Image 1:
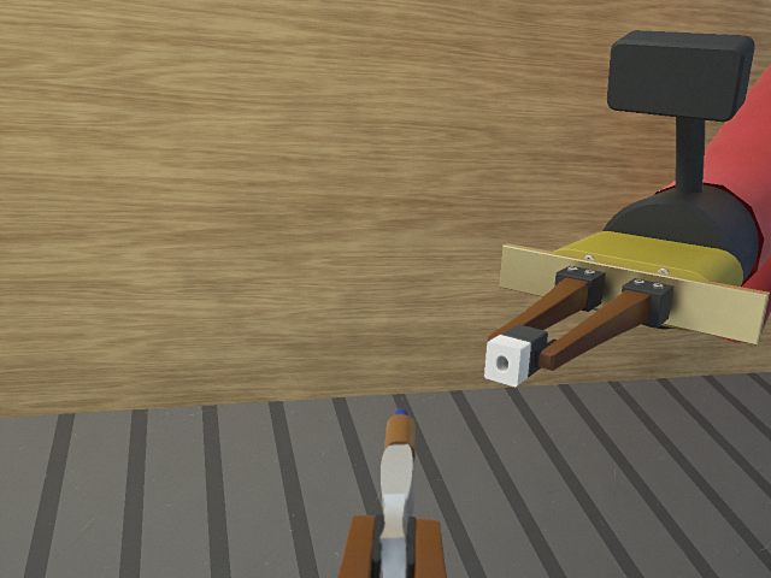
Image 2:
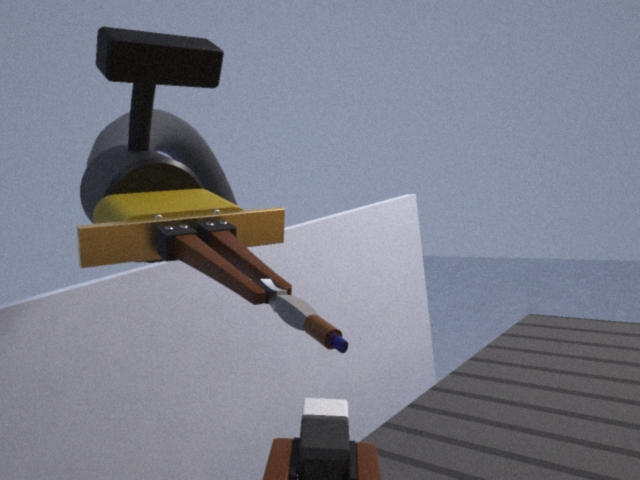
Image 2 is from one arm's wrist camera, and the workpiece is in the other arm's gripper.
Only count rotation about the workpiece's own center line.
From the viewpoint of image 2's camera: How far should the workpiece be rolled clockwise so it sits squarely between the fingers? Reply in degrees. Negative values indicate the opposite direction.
-7
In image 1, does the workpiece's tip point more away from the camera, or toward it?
away
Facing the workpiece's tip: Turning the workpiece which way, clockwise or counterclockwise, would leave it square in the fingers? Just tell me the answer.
counterclockwise
